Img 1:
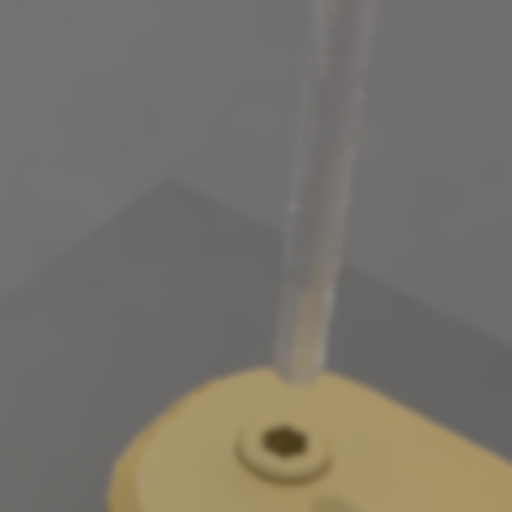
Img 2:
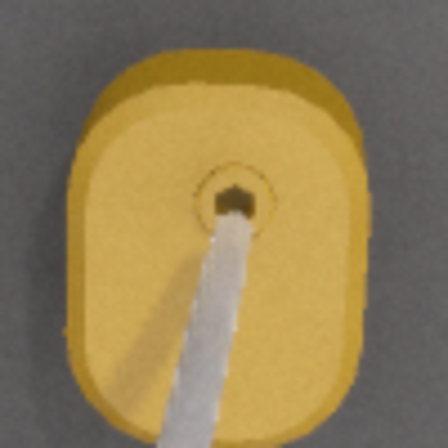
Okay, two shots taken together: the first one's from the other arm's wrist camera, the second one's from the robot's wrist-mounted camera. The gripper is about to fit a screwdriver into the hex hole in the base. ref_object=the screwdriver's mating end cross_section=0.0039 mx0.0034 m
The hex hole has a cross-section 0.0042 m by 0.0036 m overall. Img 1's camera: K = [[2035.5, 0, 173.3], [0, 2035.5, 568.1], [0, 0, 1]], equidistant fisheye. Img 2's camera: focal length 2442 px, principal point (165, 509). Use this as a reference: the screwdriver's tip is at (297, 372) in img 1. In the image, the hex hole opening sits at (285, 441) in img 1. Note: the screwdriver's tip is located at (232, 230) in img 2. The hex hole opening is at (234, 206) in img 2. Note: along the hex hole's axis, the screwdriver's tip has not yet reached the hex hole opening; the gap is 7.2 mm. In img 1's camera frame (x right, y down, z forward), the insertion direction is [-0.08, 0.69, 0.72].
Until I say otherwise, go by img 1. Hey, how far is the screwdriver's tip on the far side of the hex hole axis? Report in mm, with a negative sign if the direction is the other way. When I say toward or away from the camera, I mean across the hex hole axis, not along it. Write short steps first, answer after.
Img 1: tip at (297, 372), hex hole at (285, 441)
Img 2: tip at (232, 230), hex hole at (234, 206)
Let g be the gap along the axis, d the offset away from img 1's camera, and s the offset to the right in img 1
s ≈ 0.1 mm
In img 1 it looks 5.3 mm out along the axis: 0.74 g + 0.67 d = 5.3
In img 2 it looks 0.0 mm across the axis (right is positive): 0.88 d + 0.48 s = 0.0
Solving: g = 7.2 mm, d = -0.1 mm
=> -0.1
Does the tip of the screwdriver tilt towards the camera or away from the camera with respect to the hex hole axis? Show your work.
If it were straight, the screwdriver would be seen about 50° from end-on
It's seen about 47° from end-on
Its rear end leans 50 - 47 = 3° towards the camera, so its tip points away from the camera
=> away
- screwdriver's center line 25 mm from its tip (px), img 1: (331, 108)
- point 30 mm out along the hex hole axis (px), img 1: (336, 127)
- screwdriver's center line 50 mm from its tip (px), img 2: (186, 436)
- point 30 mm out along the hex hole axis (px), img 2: (227, 313)
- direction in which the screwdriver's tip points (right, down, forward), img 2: [0.09, -0.41, 0.91]
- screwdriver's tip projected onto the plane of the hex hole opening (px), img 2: (234, 207)
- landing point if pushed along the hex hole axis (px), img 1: (285, 441)
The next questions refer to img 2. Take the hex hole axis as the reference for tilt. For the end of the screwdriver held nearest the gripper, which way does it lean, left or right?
left
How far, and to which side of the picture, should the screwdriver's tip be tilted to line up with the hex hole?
3° to the left
